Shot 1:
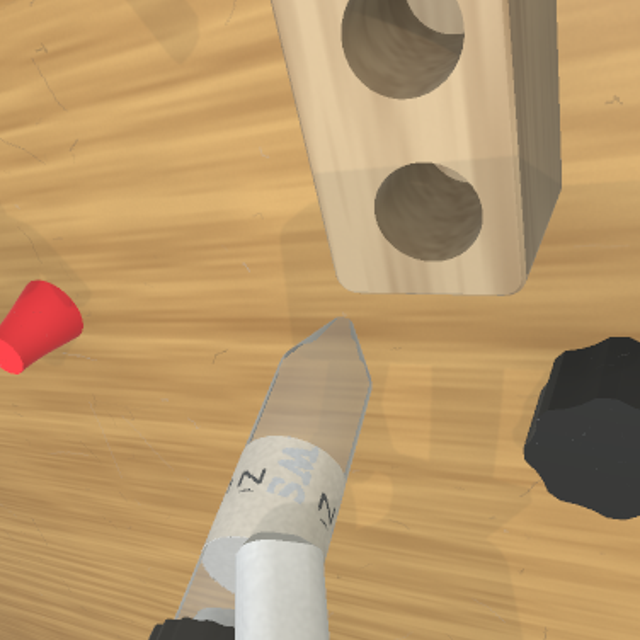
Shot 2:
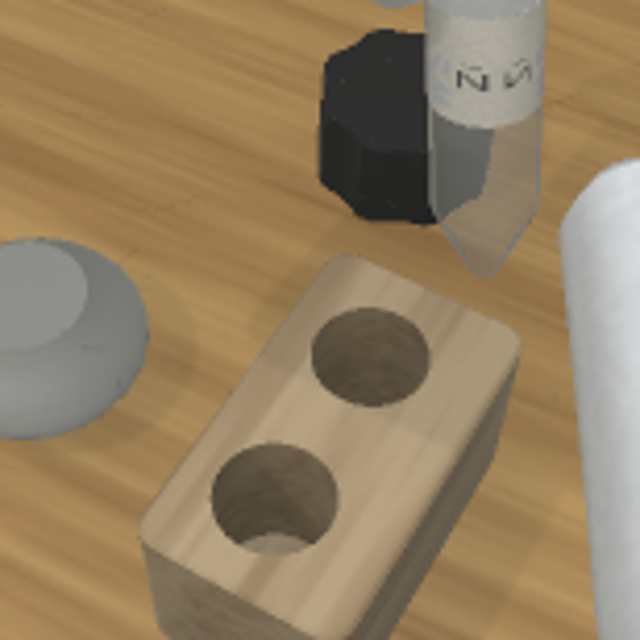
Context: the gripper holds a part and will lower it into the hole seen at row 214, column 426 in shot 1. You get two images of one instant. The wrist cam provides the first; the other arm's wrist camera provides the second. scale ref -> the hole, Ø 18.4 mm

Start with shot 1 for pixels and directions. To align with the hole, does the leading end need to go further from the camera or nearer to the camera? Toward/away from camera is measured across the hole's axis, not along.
Nearer
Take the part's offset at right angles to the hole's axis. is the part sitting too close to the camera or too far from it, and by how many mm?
too far from the camera, 16.4 mm
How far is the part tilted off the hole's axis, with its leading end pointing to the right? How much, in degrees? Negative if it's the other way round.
-9
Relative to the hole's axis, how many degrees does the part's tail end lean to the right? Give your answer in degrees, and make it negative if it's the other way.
9
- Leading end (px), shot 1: (342, 325)
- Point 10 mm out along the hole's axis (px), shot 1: (408, 244)
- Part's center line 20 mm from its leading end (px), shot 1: (314, 407)
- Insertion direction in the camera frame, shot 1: [0.46, -0.63, 0.63]
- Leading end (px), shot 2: (484, 269)
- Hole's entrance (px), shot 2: (370, 356)
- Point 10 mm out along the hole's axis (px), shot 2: (374, 318)
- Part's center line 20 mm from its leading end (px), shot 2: (484, 166)
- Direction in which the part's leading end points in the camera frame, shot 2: [0.06, 0.73, 0.68]
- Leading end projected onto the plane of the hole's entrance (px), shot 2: (471, 332)
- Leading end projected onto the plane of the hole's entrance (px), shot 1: (374, 274)
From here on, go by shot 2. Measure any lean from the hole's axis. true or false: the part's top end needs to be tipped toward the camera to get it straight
true
